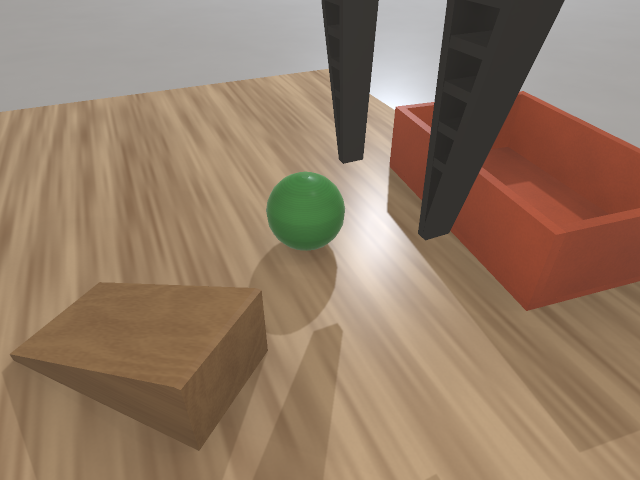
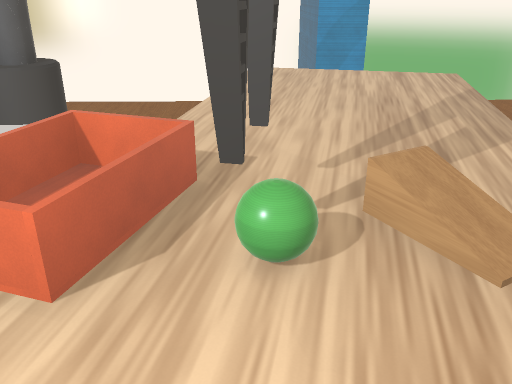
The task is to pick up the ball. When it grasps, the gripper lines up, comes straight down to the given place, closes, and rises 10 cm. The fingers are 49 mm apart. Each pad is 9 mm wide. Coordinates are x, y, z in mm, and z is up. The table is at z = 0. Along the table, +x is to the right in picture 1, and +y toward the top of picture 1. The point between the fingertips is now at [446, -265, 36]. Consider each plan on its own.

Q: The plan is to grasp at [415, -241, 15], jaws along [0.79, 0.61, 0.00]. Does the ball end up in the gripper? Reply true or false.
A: true

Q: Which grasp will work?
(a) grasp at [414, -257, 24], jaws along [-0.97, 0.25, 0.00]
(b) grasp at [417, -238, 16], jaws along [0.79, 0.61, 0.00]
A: (b)

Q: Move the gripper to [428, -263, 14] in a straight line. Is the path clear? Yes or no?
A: No
